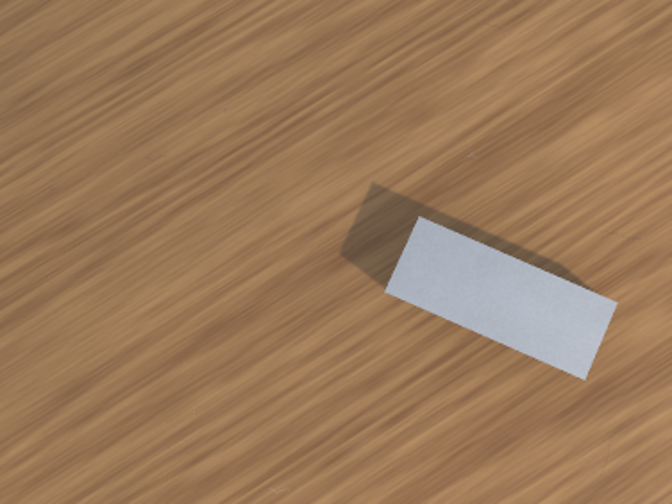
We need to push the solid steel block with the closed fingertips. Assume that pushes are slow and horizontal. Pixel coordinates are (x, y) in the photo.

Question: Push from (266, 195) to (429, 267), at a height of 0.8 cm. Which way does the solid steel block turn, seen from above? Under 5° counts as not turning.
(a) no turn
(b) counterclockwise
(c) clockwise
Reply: a
